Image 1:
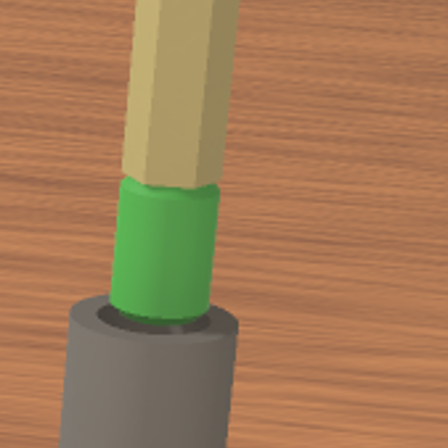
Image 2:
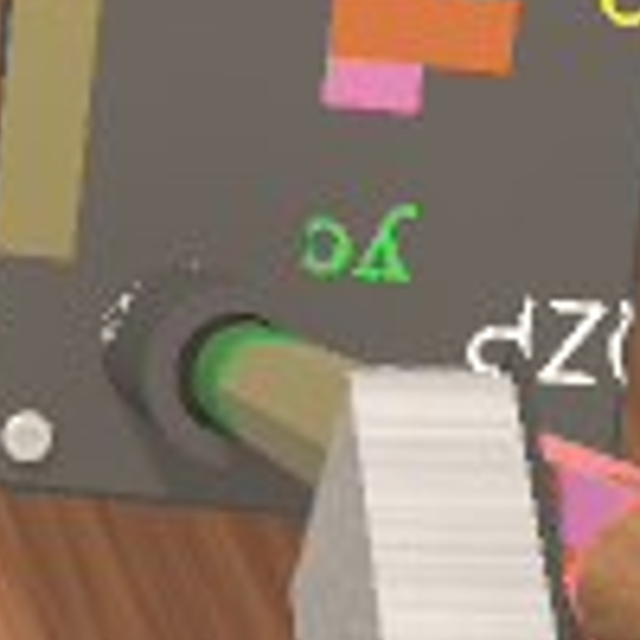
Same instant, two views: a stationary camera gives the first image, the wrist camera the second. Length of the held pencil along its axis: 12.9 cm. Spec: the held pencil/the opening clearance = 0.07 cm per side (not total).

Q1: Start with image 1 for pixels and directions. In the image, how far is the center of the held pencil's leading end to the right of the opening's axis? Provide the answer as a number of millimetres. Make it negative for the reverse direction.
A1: 0
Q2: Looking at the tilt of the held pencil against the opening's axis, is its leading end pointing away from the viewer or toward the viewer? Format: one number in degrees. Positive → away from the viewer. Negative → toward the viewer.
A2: 0
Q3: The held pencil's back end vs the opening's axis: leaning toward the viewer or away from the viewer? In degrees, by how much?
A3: 0 deg
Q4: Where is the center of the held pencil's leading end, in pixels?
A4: (158, 314)
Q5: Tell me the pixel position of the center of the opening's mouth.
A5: (153, 317)
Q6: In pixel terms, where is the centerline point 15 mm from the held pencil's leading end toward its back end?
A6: (173, 153)
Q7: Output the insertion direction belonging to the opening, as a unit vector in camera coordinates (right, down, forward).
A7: [-0.04, 0.93, 0.38]
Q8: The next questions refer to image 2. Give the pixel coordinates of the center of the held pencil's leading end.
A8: (246, 376)
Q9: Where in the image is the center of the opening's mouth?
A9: (237, 375)
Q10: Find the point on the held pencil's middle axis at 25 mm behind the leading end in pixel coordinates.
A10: (299, 403)
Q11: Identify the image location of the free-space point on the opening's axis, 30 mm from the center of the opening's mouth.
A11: (300, 408)
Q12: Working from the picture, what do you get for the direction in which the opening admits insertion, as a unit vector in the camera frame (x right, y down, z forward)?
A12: [0.01, -0.08, 1.00]
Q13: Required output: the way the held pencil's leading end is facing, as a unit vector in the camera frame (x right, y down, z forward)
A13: [0.00, -0.08, 1.00]
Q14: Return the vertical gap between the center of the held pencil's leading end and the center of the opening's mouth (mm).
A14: 0
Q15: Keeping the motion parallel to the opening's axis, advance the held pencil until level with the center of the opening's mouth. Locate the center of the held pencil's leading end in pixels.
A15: (245, 376)
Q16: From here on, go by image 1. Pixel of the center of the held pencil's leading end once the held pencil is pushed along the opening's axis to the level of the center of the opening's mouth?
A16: (158, 315)
